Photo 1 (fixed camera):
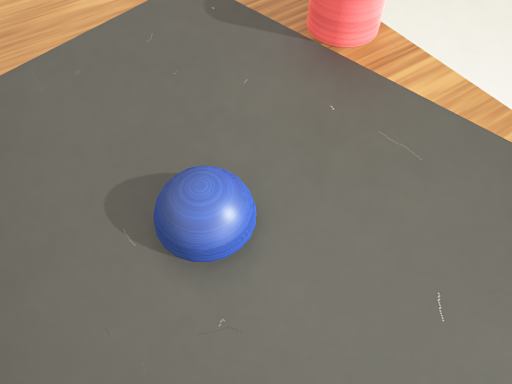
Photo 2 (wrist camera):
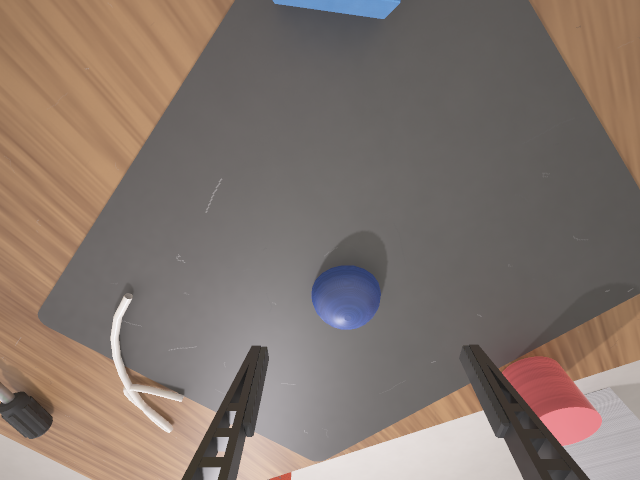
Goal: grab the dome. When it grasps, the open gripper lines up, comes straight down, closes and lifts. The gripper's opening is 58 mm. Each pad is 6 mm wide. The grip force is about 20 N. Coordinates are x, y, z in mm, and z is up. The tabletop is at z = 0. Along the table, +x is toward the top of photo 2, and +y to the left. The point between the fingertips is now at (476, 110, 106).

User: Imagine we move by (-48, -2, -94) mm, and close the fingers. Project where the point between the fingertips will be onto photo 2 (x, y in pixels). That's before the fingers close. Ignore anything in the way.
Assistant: (345, 286)

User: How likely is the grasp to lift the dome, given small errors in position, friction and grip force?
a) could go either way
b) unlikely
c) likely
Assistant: b

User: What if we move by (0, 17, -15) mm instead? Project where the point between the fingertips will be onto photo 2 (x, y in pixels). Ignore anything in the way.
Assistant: (309, 316)

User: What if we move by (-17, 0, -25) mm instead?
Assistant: (353, 331)

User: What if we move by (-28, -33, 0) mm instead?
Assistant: (453, 409)

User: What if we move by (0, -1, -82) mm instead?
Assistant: (349, 230)

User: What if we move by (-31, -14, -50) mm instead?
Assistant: (375, 313)

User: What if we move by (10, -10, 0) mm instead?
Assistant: (401, 329)

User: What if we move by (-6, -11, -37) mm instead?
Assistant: (379, 290)
